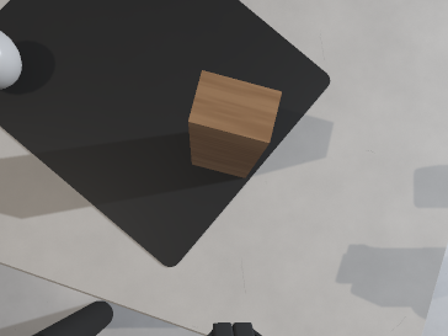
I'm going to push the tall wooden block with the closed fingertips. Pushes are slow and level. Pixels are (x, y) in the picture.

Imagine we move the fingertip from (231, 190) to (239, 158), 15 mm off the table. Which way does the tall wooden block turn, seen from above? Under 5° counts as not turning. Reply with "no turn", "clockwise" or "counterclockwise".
counterclockwise
